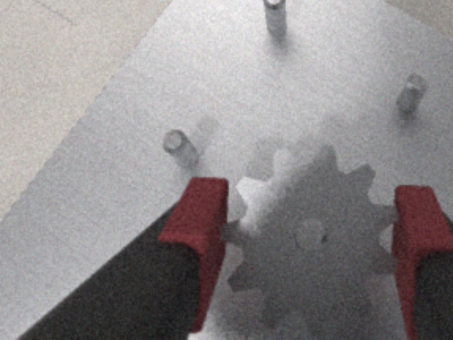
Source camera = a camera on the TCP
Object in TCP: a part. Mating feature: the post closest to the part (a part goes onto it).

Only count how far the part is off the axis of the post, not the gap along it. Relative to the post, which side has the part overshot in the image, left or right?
Left
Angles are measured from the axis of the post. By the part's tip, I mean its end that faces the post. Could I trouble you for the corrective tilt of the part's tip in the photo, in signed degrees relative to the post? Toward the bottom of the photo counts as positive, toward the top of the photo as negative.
+6°
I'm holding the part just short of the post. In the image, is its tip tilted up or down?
Up
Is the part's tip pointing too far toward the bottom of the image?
No
